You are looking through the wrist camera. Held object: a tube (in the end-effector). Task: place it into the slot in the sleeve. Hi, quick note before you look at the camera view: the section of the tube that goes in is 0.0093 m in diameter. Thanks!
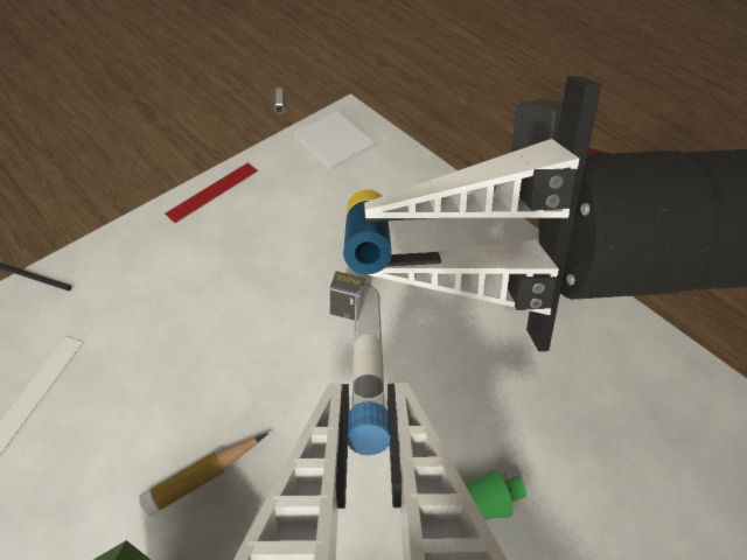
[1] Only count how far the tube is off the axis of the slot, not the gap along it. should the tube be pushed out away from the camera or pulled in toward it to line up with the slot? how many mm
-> pulled in toward the camera, 3.0 mm

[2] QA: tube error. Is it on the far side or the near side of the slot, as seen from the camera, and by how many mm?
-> Far side, 3.0 mm

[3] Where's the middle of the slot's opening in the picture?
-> (367, 253)

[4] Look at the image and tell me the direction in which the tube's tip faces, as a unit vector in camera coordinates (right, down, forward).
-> [-0.01, -0.51, 0.86]

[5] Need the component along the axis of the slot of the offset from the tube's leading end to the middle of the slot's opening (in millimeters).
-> 21.6

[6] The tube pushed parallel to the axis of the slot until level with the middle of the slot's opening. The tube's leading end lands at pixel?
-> (367, 259)
